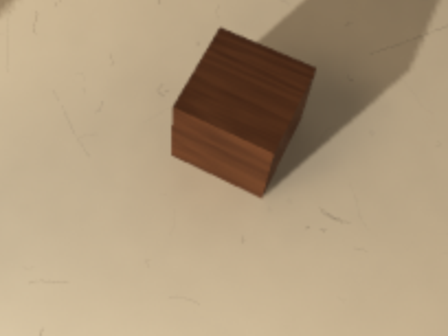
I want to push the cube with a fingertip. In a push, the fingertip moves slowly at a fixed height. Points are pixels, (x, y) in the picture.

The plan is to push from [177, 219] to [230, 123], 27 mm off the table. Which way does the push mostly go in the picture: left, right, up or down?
up

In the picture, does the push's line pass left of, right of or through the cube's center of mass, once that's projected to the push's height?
Through it

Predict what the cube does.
It slides along with almost no turn.
